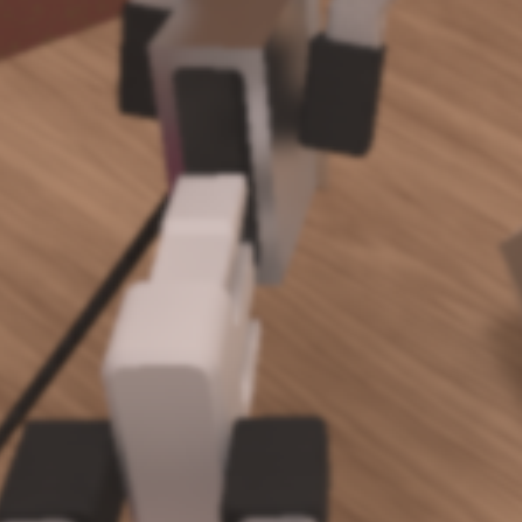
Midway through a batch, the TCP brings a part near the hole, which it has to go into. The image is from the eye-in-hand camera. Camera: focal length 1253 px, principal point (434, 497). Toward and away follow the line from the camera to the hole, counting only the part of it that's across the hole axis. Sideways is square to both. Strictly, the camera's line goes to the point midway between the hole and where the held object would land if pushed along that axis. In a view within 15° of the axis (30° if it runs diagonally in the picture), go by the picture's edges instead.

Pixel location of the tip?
(221, 259)

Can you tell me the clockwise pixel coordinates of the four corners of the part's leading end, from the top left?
(177, 176), (244, 175), (260, 336), (199, 336)

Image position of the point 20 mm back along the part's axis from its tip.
(203, 348)

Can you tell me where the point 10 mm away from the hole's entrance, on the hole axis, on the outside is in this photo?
(200, 209)

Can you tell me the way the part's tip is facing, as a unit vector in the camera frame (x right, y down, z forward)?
[-0.03, -0.64, 0.77]

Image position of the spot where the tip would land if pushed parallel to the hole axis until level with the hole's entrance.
(223, 253)

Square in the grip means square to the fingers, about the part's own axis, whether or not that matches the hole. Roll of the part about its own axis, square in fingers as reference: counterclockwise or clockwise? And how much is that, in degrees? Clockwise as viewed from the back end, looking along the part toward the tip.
0°

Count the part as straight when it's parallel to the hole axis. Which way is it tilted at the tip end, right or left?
left

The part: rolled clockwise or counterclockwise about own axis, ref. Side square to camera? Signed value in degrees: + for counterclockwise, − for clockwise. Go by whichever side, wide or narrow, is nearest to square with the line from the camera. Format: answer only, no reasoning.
16

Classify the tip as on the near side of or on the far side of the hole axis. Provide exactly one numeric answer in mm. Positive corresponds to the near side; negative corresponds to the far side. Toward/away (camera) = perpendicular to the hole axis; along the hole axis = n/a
-9.8
